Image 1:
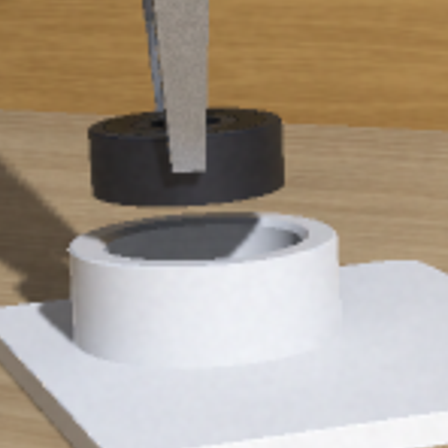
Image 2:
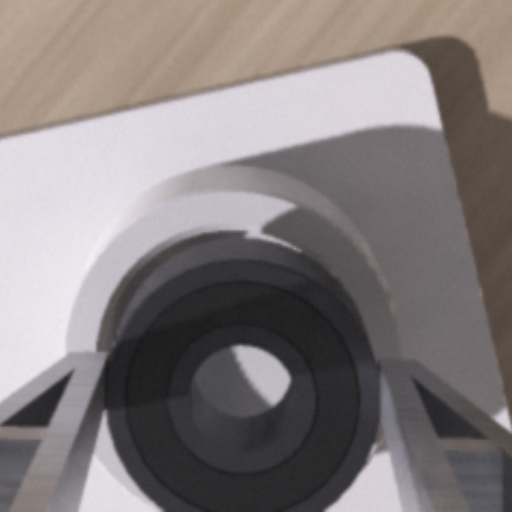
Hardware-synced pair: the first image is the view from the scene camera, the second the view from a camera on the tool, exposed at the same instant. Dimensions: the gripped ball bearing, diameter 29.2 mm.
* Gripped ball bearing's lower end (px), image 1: [188, 187]
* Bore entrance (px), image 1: [202, 237]
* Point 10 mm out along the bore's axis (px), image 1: [199, 172]
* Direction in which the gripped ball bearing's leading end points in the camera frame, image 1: [0.06, 0.99, 0.15]
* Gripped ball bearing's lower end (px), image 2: [242, 367]
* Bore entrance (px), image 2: [231, 359]
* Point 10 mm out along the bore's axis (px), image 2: [231, 389]
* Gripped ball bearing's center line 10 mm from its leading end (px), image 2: [242, 398]
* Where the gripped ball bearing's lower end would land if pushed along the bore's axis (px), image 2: [242, 345]
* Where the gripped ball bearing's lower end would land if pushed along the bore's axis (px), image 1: [191, 236]
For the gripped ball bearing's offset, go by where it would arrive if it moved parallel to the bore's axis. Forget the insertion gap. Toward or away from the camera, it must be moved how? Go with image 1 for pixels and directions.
Toward the camera
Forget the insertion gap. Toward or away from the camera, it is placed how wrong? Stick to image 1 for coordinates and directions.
Too far away from the camera
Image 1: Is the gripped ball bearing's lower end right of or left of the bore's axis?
Left
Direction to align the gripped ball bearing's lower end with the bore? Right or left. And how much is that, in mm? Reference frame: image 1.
1.8 mm right
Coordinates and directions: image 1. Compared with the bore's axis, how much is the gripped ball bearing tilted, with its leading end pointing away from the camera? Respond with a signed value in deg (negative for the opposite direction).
+0.5
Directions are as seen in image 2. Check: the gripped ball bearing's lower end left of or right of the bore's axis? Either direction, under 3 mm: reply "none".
none
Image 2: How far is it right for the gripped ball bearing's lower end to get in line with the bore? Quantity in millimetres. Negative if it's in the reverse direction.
-1.3
